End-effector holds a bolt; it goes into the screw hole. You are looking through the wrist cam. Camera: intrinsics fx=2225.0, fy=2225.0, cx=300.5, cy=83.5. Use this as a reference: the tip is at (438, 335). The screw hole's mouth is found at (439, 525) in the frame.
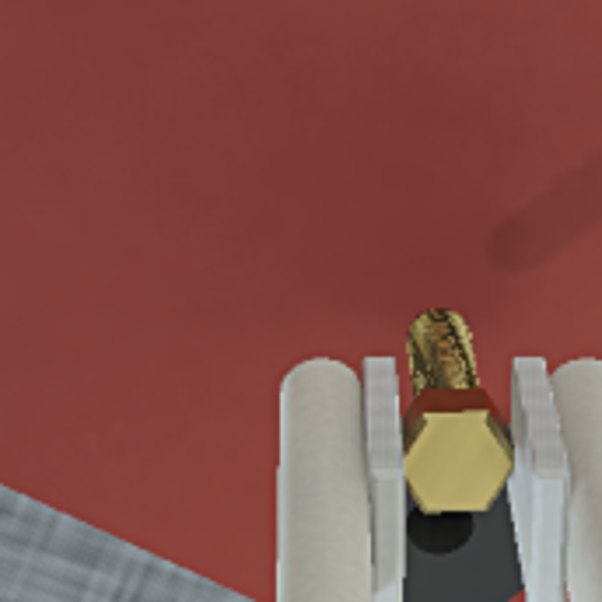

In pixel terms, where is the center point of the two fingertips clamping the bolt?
(451, 422)
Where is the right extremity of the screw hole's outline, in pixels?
(473, 521)
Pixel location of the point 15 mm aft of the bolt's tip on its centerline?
(450, 427)
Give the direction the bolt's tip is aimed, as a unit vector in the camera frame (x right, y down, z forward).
[0.00, -0.33, 0.94]
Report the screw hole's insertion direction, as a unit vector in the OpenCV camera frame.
[-0.01, -0.36, 0.93]
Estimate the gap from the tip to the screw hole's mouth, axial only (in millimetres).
4 mm
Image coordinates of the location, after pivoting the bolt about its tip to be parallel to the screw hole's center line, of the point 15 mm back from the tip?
(452, 433)
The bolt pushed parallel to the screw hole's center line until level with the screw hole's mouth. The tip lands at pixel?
(435, 314)
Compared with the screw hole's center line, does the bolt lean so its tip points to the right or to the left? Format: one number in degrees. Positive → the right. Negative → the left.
0
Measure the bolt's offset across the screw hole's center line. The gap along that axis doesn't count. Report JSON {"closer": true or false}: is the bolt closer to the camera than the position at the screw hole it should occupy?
{"closer": true}
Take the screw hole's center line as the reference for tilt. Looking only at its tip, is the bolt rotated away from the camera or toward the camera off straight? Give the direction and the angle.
Away from the camera, 2°
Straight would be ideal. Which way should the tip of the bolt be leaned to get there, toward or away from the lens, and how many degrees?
Toward the lens, 2°
